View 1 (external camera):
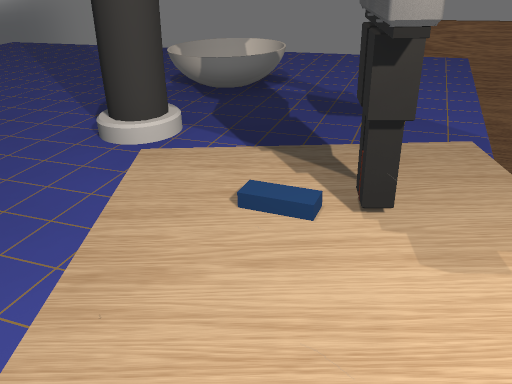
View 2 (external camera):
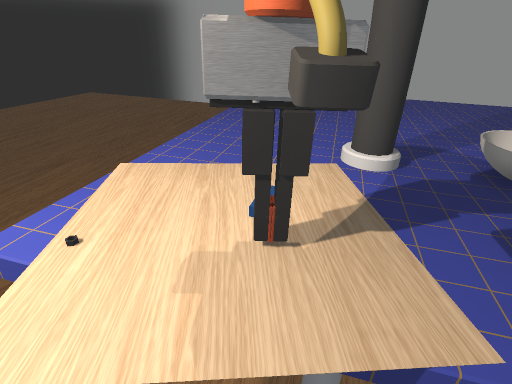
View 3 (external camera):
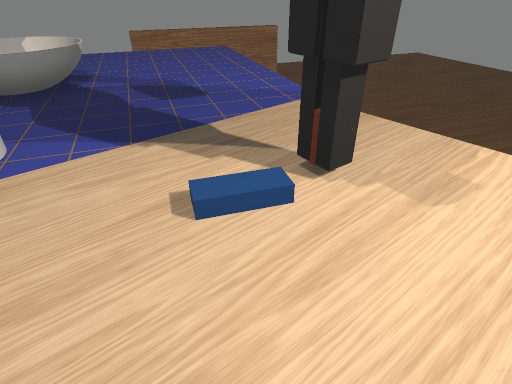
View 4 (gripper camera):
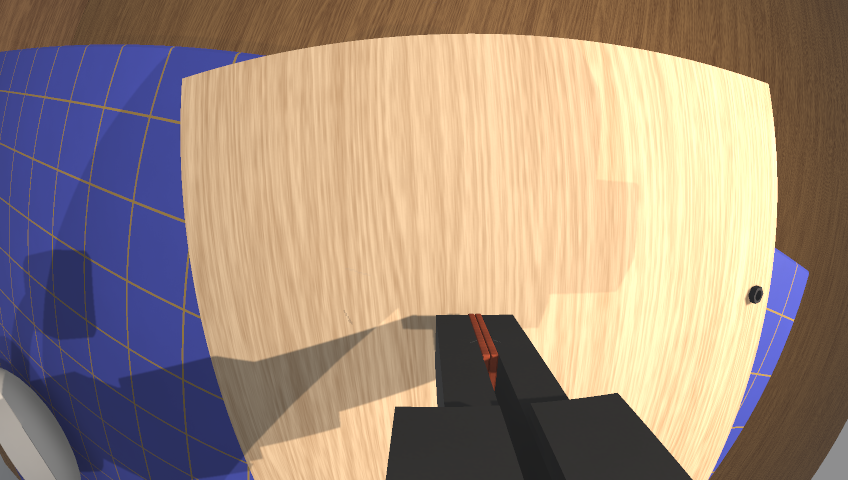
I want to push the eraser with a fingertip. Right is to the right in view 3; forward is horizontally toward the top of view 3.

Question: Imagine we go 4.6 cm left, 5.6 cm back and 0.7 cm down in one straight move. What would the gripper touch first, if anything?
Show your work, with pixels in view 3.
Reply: Path of the gripper's tip: [323, 160] to [256, 217]
Height above the table: 0.7 cm to 0.0 cm
After 2.7 cm, a finger hits the eraser at [280, 166].
Answer: The eraser
